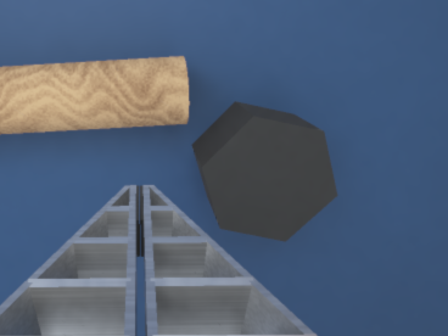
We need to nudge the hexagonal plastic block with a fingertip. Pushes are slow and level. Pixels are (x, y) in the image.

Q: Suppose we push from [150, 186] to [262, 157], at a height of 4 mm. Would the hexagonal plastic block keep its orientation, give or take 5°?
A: Yes

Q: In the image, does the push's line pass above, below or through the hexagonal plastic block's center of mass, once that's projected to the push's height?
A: Through it

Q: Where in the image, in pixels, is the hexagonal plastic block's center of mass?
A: [259, 168]

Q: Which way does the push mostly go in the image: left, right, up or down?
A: right
